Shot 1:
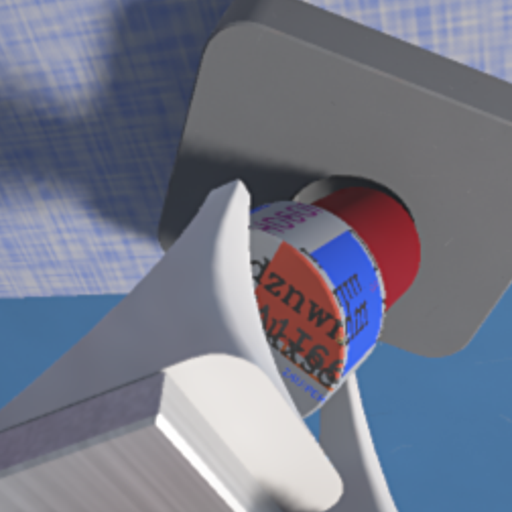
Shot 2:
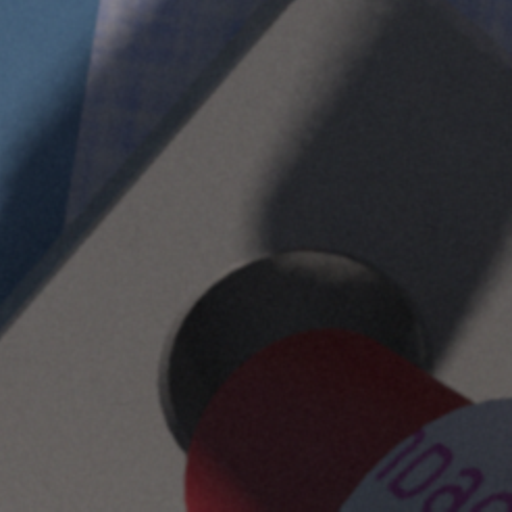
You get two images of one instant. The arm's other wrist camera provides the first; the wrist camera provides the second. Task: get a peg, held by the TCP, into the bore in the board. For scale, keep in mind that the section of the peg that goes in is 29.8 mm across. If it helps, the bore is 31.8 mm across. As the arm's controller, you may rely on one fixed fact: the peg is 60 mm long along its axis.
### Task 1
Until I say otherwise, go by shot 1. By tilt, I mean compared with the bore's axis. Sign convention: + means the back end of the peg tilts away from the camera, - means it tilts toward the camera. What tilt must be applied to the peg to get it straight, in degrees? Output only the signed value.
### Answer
+19
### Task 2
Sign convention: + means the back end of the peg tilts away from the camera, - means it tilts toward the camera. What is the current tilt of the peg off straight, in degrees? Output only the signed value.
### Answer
-19
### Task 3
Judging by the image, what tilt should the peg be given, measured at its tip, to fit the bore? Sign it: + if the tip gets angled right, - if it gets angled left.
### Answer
-17°
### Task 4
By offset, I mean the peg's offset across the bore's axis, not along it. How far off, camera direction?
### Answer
3 mm too close to the camera.
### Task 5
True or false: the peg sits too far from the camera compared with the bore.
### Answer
False
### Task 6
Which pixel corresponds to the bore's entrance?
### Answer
(347, 232)
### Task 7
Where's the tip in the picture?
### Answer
(363, 246)
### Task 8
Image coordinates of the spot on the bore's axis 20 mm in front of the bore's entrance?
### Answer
(336, 283)
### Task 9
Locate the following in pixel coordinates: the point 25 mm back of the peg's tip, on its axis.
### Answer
(322, 275)
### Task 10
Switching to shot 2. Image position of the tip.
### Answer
(300, 447)
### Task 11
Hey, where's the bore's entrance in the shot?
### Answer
(298, 375)
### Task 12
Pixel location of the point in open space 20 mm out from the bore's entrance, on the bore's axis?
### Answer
(298, 466)
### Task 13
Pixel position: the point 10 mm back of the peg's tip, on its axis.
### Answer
(338, 480)
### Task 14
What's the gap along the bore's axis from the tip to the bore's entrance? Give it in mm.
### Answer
8 mm
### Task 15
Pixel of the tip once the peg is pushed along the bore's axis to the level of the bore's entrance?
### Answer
(300, 413)
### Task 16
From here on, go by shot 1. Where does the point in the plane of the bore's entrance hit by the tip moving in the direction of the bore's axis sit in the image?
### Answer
(366, 227)
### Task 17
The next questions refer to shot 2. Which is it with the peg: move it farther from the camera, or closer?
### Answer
Move it closer to the camera, 5 mm.
